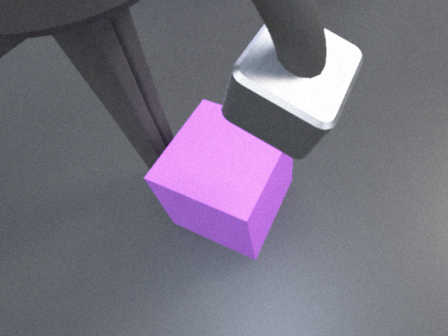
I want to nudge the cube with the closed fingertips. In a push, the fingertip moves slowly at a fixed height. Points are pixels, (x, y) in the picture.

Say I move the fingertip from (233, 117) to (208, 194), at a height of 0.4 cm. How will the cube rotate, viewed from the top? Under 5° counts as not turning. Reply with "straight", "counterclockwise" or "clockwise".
counterclockwise
